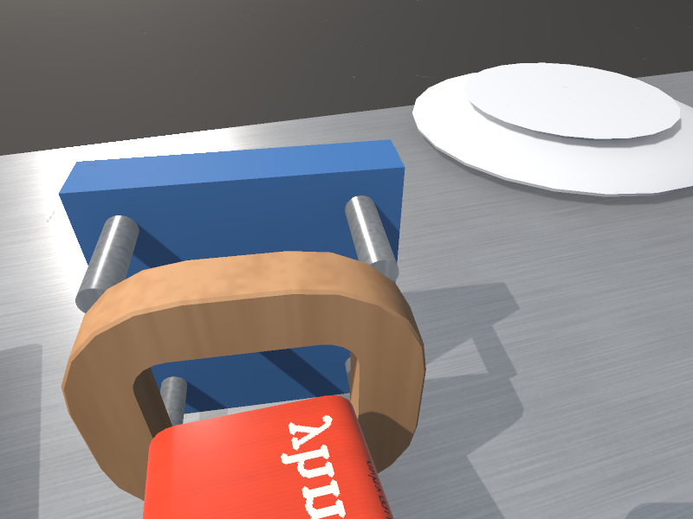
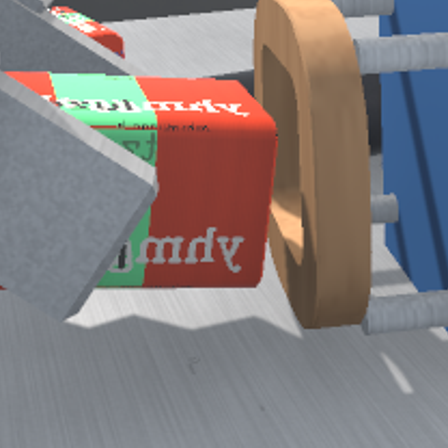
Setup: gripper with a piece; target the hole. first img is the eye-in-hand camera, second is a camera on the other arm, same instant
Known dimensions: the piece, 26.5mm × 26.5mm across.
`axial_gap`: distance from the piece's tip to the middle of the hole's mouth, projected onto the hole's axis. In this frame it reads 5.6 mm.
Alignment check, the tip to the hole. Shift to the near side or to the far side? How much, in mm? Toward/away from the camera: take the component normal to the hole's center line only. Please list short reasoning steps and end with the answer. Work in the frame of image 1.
Image 1: tip at [262, 474], hole at [257, 421]
Image 2: tip at [247, 178], hole at [280, 148]
Let g be the gap along the axis, d the offset away from image 1's camera, and s the offset to the right in image 1
s ≈ 0.5 mm
In image 1 it looks 7.2 mm out along the axis: 0.83 g + 0.56 d = 7.2
In image 2 it looks 4.3 mm across the axis (down is positive): 0.91 d + 0.42 s = 4.3
Solving: g = 5.6 mm, d = 4.5 mm
Final answer: 4.5 mm to the near side
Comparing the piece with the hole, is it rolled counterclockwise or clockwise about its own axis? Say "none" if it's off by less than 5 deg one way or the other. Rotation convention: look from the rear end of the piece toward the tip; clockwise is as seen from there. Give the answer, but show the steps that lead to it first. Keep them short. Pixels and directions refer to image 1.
Across its tip, its midline runs from [167, 495] to [349, 454]
Matched to the hole, that would run from [168, 497] to [349, 453]
So it's rolled about 1° clockwise
Final answer: none
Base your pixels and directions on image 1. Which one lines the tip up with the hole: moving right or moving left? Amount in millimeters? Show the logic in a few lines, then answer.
Tip at [262, 474], hole at [257, 421]
Gap along the axis ≈ 5.6 mm
Pushed straight in, it lands at [261, 438]
Its miss has a component of 3.5 px right
Scale that way ≈ 6.92 px/mm
Offset = 3.5 / 6.92 = 0.5 mm
Final answer: 0.5 mm left
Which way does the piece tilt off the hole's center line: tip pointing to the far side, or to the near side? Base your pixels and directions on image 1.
Far side
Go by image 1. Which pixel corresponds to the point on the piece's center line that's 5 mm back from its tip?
[266, 506]
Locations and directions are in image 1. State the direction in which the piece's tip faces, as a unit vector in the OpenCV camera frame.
[-0.25, -0.48, 0.84]
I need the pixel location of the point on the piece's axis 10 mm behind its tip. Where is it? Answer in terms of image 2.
[186, 177]
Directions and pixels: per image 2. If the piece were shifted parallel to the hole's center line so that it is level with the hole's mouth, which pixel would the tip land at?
[281, 175]
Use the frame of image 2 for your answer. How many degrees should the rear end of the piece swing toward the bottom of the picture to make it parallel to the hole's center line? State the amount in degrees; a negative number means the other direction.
6
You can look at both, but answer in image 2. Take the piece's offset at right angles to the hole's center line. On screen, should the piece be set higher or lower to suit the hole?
higher
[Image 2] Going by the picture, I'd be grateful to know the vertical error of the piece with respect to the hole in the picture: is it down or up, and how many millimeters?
Down, 4.2 mm
